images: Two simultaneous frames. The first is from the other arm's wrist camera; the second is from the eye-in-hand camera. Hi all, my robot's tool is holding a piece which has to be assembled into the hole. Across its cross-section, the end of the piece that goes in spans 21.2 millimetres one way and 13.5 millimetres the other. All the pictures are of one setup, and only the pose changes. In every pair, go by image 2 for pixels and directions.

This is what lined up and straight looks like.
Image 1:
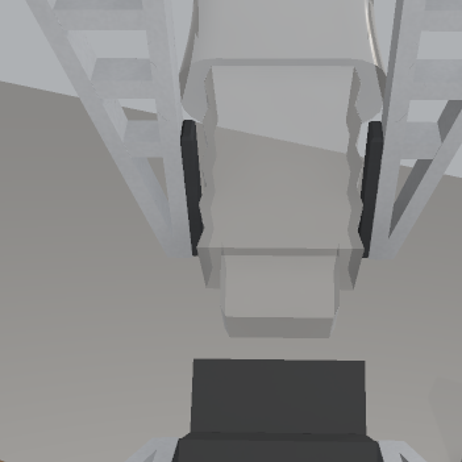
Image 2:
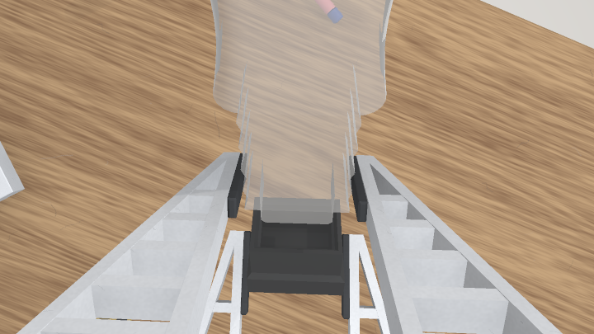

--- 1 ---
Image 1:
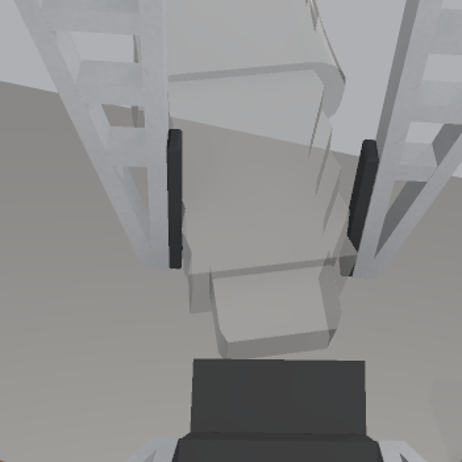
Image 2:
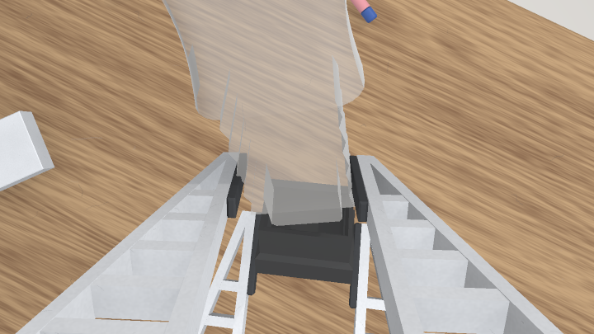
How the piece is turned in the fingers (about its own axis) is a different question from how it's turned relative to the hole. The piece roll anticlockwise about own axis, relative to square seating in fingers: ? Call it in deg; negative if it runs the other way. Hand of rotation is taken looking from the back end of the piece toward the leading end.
0
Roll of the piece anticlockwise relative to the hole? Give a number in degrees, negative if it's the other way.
5
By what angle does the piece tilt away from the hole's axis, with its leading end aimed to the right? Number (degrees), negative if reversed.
10
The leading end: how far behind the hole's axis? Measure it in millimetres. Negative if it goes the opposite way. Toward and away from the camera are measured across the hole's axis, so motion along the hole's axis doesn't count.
-3.4
